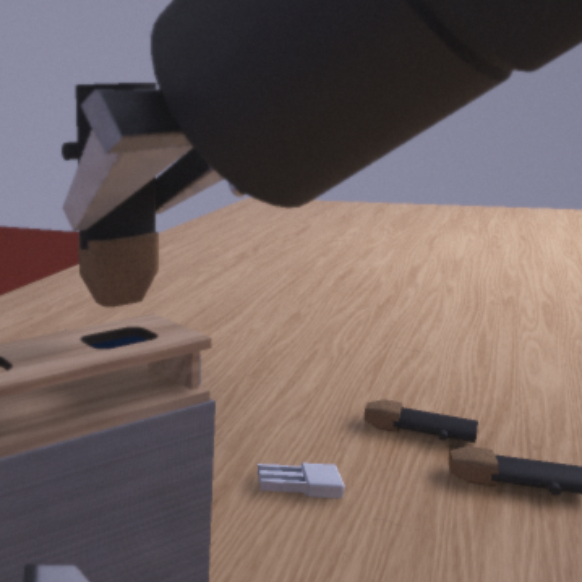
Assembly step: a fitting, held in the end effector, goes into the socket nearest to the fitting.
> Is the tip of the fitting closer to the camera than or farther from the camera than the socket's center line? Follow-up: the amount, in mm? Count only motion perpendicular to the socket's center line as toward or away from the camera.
0.1 mm closer

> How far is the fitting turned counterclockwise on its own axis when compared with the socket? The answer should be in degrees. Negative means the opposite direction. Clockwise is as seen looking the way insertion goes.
0

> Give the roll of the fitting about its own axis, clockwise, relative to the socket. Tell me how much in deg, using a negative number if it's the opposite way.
0

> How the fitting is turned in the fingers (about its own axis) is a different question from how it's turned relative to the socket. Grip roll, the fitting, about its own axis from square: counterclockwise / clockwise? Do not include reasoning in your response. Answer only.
Clockwise

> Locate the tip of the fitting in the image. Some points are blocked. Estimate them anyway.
[119, 301]

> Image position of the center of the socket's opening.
[119, 337]

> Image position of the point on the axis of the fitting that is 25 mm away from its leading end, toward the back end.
[118, 225]

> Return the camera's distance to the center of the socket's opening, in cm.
22.0 cm

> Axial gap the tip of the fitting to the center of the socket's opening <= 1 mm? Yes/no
No

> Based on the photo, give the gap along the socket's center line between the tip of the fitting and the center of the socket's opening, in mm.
12.6

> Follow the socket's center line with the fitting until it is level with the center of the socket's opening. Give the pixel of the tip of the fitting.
[119, 337]

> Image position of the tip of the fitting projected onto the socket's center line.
[118, 301]
